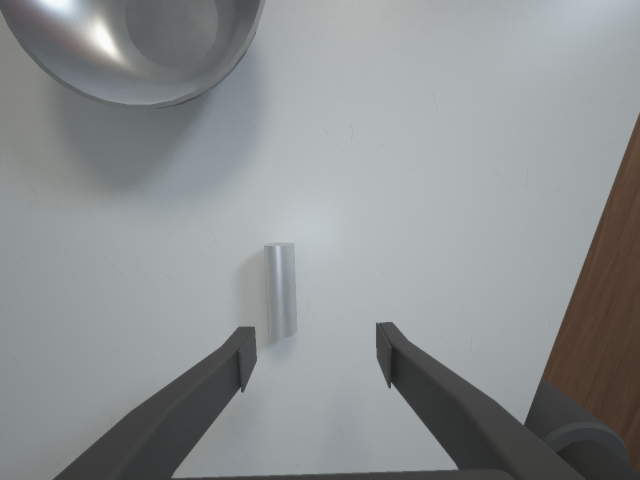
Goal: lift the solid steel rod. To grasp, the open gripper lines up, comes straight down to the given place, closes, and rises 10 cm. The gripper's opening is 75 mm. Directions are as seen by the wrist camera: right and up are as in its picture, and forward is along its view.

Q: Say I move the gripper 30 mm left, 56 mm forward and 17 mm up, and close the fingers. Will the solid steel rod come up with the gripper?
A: Yes

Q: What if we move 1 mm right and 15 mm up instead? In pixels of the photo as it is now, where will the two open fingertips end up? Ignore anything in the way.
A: [257, 319] and [377, 316]

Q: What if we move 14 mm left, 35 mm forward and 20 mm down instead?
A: [250, 350] and [347, 347]

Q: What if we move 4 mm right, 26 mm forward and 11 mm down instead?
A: [270, 342] and [372, 339]

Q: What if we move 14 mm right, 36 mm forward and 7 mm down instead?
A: [285, 333] and [383, 330]
